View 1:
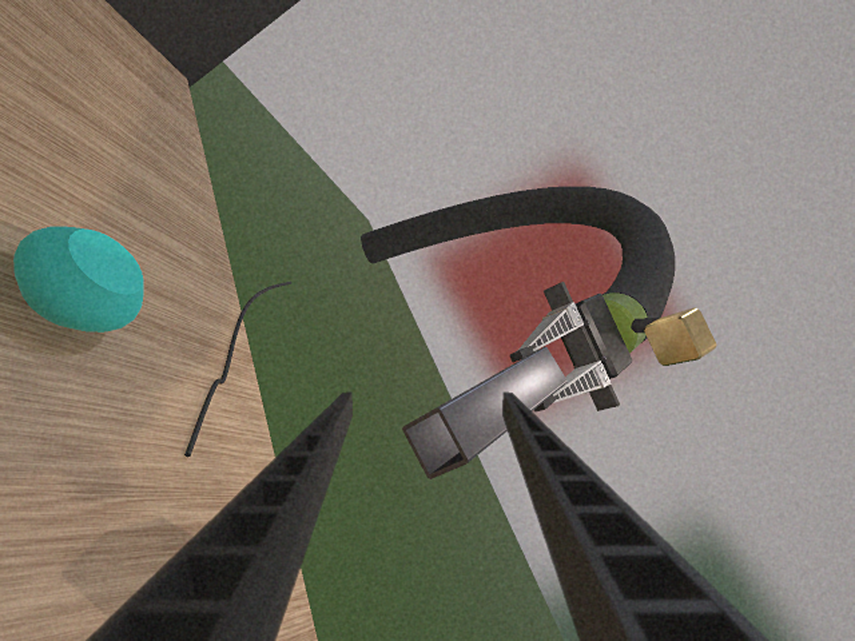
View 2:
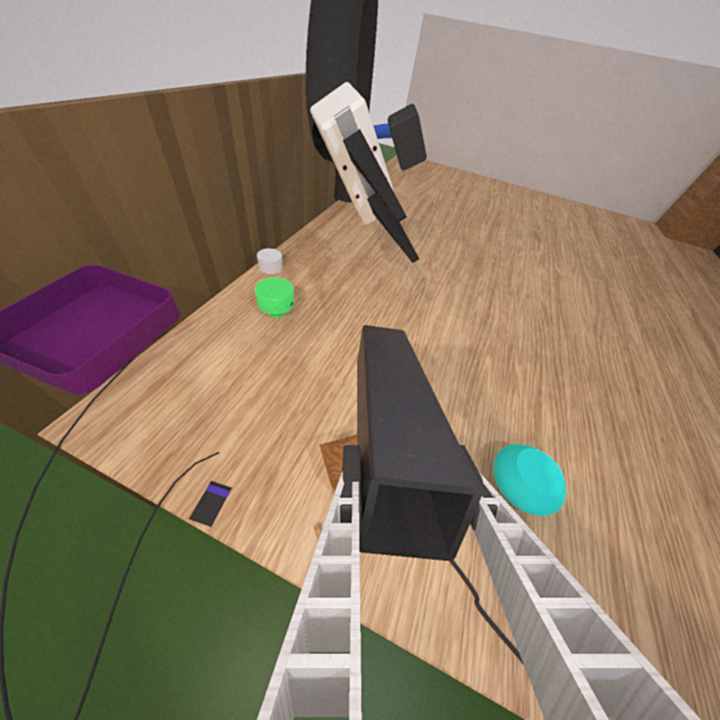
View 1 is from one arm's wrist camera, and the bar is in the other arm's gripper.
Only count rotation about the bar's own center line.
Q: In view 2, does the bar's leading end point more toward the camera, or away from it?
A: away

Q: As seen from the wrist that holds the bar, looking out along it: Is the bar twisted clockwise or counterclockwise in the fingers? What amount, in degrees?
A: clockwise, 8°

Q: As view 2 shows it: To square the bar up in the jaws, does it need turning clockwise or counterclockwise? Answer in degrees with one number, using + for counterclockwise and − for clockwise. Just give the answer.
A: 8

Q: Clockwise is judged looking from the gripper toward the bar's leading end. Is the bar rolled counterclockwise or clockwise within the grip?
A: clockwise

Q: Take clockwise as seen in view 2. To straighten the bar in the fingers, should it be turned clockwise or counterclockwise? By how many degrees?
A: counterclockwise, 8°
